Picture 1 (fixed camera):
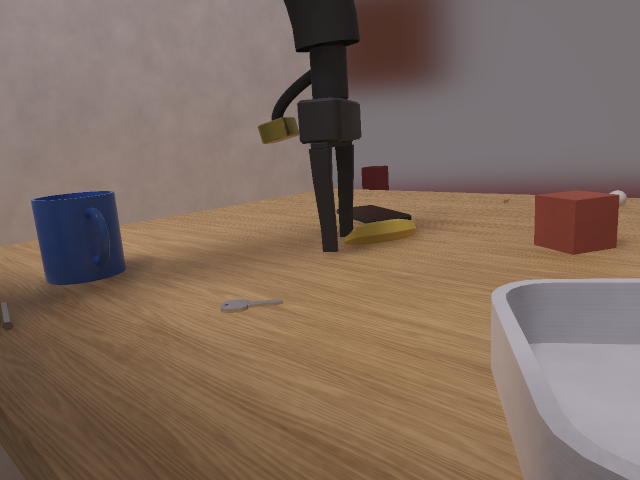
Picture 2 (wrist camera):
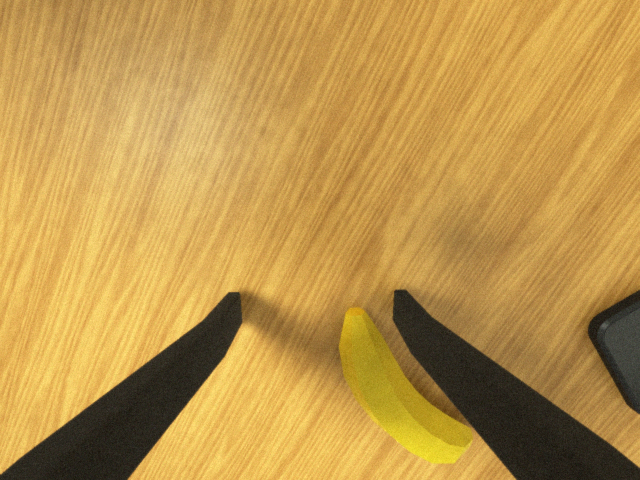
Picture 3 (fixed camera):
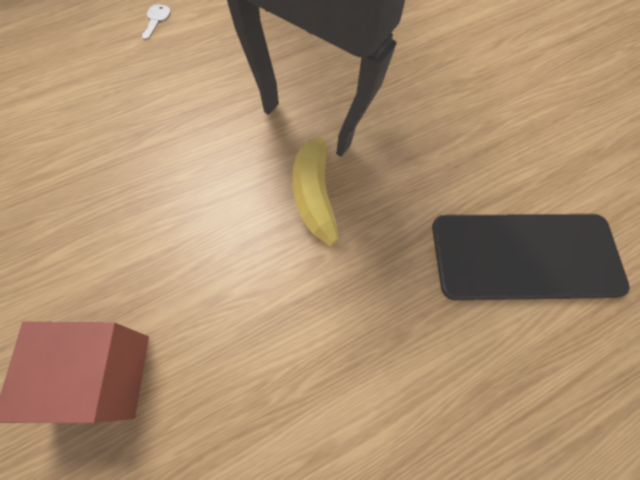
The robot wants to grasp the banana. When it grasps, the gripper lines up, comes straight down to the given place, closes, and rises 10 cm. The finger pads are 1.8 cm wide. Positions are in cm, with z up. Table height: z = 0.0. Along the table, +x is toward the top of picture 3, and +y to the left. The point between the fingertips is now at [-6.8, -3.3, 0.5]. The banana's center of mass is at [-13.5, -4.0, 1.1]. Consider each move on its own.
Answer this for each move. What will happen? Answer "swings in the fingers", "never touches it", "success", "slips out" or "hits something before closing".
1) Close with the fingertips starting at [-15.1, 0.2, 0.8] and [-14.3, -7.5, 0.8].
success
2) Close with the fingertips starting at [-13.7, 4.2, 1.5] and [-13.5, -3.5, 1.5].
hits something before closing
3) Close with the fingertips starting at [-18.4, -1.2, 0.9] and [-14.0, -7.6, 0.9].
success
